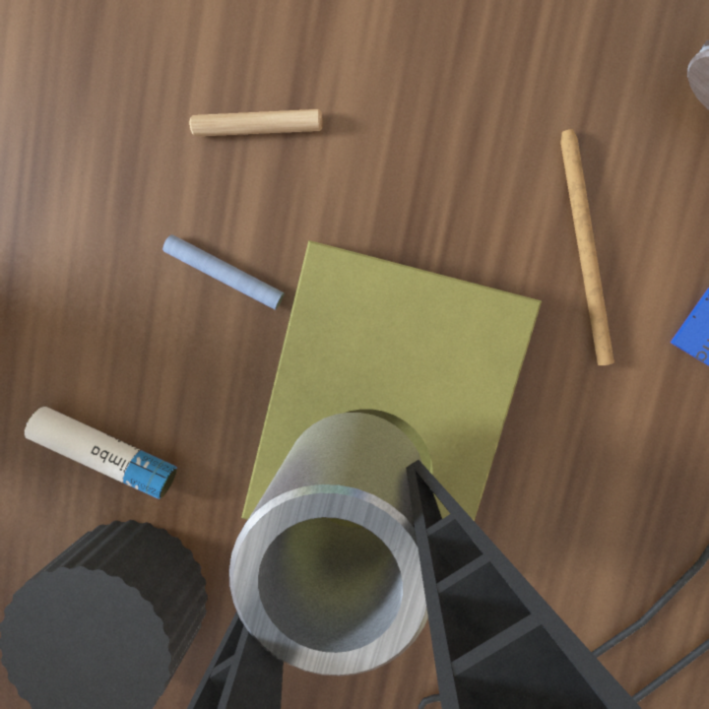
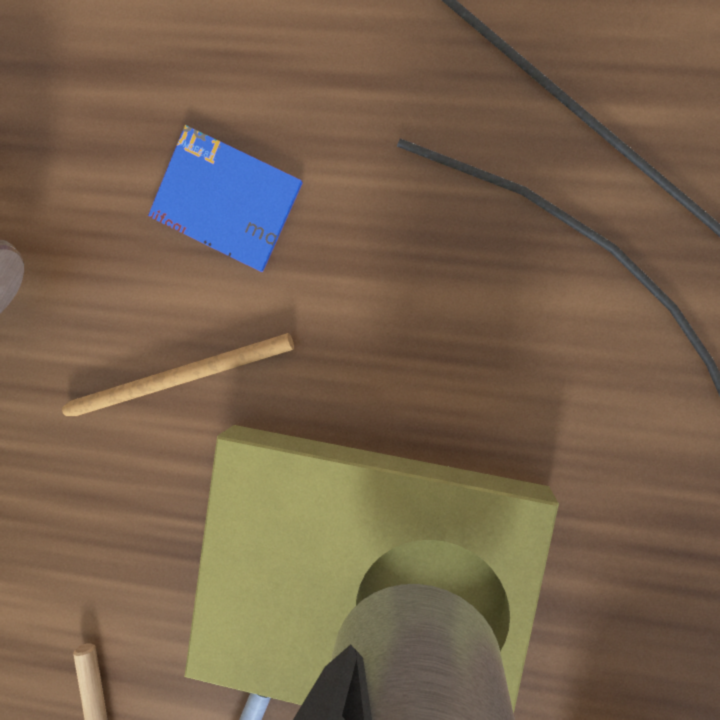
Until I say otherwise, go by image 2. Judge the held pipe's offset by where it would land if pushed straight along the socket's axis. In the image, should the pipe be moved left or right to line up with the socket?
Right

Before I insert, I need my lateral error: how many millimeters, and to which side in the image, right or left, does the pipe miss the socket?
3 mm, left

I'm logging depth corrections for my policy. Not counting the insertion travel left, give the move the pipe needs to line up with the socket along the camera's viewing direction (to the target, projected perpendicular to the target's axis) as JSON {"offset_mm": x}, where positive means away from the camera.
{"offset_mm": -3}
